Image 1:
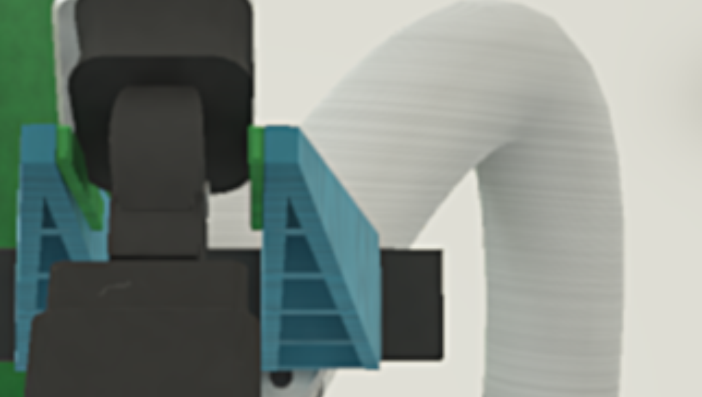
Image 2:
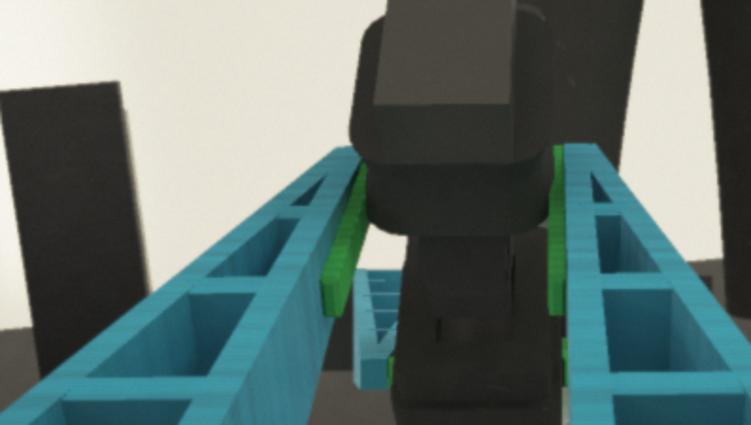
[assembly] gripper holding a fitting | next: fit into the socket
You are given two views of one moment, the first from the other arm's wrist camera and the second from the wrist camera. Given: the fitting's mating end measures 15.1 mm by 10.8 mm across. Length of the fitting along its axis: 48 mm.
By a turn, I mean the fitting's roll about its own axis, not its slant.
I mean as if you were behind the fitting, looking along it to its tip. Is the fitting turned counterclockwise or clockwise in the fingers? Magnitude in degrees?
0°
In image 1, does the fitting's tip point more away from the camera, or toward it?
toward
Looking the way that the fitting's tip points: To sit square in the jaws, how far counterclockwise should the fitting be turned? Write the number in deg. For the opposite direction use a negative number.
0
